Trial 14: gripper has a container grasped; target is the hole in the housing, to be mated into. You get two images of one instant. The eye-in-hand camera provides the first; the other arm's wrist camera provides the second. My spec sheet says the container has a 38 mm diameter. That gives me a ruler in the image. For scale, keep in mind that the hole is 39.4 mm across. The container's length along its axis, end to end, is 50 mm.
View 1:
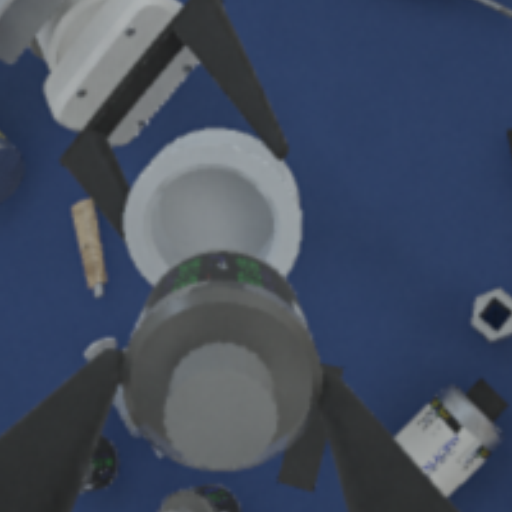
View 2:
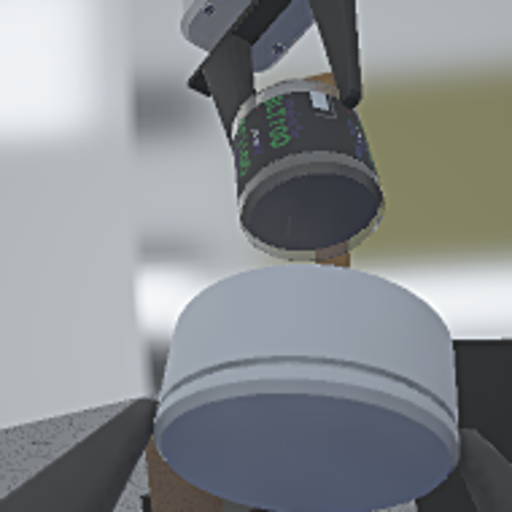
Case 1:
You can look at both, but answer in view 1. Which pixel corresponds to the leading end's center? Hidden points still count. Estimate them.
(222, 323)
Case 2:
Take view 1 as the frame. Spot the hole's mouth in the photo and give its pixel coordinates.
(211, 231)
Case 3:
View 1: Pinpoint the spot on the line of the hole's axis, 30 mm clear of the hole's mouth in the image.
(197, 269)
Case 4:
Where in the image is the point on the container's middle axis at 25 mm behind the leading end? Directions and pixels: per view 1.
(221, 362)
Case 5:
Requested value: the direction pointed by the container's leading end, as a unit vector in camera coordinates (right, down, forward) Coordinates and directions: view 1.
[0.07, -0.29, 0.96]
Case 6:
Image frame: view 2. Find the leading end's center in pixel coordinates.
(314, 220)
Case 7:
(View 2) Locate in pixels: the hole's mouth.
(312, 355)
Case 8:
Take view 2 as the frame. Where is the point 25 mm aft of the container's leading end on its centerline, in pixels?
(301, 156)
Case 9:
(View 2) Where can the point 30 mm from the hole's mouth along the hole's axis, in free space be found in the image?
(319, 245)
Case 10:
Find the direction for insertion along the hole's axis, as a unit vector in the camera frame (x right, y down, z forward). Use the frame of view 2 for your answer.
[-0.09, 0.82, -0.56]
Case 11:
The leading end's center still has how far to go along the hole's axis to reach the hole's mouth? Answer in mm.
48.2 mm
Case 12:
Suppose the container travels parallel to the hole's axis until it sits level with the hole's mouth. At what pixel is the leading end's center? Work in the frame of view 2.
(302, 381)
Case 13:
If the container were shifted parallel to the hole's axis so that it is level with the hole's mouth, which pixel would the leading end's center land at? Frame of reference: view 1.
(238, 249)
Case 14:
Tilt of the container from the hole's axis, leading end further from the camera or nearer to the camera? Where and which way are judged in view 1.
Further
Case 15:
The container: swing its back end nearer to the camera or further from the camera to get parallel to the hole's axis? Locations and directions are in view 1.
Further
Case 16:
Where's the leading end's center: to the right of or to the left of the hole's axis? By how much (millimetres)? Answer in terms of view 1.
9.6 mm right
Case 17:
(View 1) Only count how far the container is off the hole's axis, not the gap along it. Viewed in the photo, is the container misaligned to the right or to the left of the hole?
Right
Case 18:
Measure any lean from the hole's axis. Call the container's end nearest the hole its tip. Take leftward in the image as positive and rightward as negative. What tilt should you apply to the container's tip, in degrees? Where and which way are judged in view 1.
-3°
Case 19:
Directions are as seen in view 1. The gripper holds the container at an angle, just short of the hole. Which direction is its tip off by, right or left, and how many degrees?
Left, 3 degrees
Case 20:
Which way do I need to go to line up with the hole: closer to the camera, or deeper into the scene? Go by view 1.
Closer to the camera.
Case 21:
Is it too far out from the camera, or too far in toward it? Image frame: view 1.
Too far out from the camera, 3.5 mm.
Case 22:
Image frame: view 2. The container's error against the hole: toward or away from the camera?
Away
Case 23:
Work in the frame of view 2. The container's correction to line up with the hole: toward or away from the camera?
Toward
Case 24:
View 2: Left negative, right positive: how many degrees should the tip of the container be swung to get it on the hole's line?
-11°
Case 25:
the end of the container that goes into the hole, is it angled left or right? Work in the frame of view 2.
right
